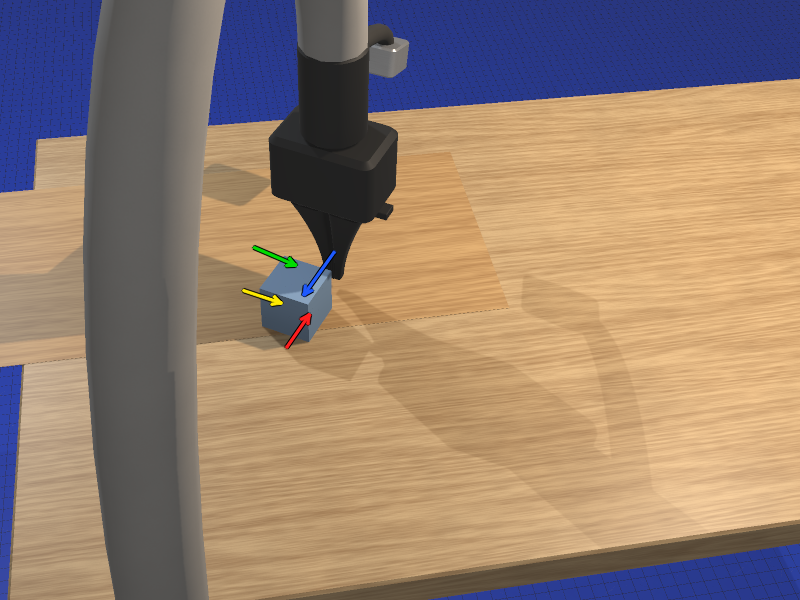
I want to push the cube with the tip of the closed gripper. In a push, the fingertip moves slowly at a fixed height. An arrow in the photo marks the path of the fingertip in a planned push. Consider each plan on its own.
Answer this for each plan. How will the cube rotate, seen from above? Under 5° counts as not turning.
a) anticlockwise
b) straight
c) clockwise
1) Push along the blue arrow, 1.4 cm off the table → b
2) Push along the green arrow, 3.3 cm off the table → c
